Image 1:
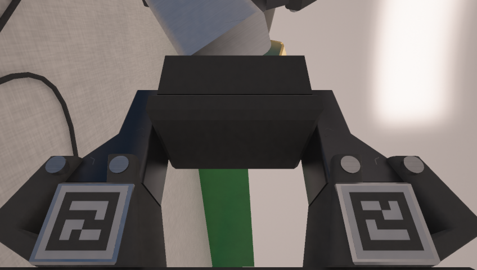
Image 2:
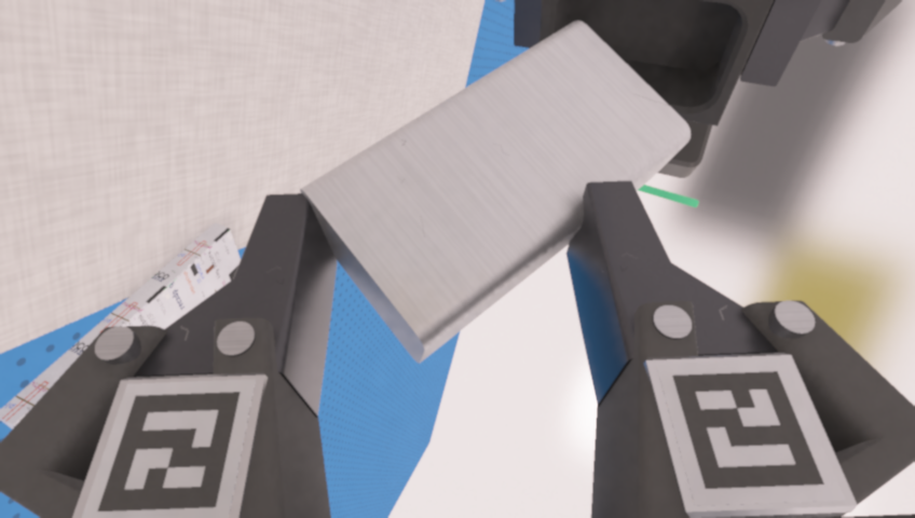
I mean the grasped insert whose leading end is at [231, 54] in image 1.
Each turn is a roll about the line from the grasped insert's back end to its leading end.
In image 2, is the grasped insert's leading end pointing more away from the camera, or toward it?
away
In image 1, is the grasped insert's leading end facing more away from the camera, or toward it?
toward
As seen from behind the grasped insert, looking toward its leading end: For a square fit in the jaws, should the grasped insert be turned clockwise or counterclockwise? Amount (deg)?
12 degrees counterclockwise
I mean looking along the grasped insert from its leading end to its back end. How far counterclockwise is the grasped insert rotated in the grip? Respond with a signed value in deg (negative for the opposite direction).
+12
